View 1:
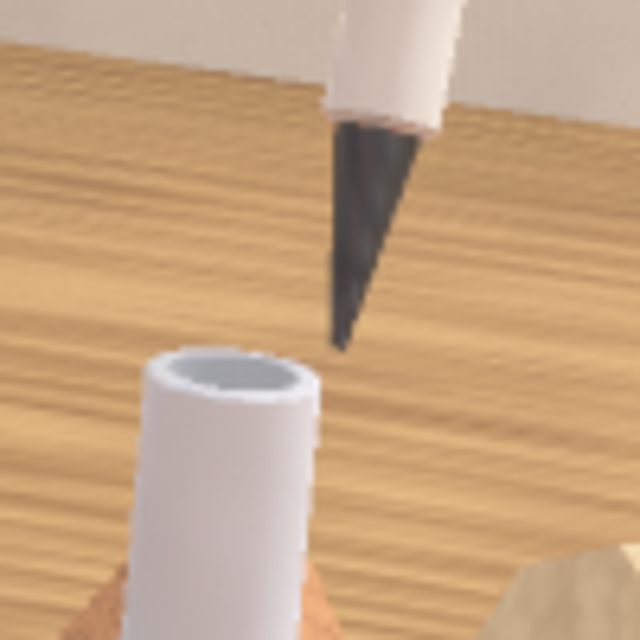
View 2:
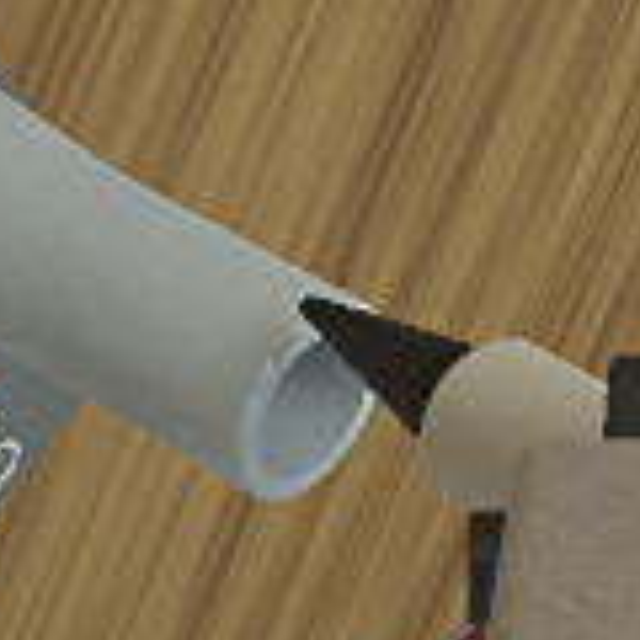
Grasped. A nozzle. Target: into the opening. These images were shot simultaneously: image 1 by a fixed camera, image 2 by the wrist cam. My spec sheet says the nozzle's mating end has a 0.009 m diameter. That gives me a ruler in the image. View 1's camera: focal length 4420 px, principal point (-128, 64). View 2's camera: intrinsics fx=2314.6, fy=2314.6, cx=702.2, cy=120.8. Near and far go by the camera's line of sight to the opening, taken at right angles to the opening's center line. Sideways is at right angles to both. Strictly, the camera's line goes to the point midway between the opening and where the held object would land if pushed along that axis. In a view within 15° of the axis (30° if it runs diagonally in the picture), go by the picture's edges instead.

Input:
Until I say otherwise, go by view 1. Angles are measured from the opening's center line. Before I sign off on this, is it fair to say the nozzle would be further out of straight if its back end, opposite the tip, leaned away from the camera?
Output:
Yes
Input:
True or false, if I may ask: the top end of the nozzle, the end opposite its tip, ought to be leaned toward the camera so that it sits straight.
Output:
True
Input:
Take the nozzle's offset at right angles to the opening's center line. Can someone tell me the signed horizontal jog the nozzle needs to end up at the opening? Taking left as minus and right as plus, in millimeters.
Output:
-10.1 mm
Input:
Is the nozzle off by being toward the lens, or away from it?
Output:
Away from the lens, 7.1 mm.
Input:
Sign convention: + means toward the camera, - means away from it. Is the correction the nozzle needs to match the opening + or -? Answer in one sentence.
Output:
The correction is +.
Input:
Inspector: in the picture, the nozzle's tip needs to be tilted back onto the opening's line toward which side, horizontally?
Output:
Right
